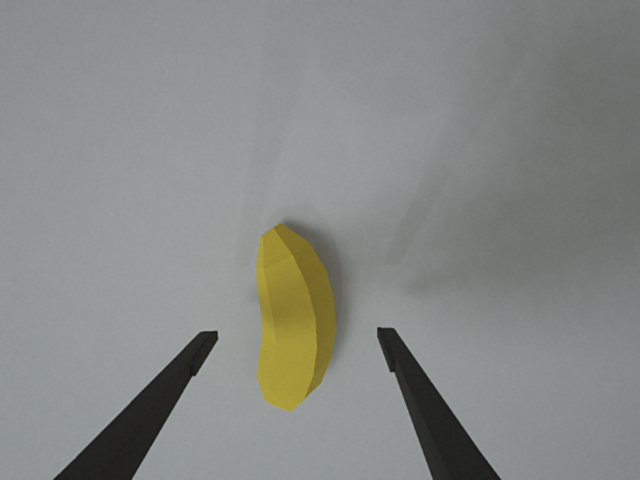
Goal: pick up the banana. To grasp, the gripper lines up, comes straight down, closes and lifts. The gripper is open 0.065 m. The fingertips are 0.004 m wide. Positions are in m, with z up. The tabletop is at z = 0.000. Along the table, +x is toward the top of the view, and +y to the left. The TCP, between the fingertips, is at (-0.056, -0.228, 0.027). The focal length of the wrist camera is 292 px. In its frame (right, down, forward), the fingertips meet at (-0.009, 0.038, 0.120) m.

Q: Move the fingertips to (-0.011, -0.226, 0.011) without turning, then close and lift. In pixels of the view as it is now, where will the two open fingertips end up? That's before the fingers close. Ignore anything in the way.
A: (218, 219) and (368, 216)

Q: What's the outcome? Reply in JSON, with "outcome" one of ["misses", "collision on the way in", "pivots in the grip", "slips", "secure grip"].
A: {"outcome": "misses"}

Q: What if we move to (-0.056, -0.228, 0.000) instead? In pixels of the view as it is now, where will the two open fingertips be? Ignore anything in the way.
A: (236, 306) and (366, 303)

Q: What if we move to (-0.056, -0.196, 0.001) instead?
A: (170, 307) and (301, 304)

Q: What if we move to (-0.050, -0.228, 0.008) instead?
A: (231, 300) and (370, 297)
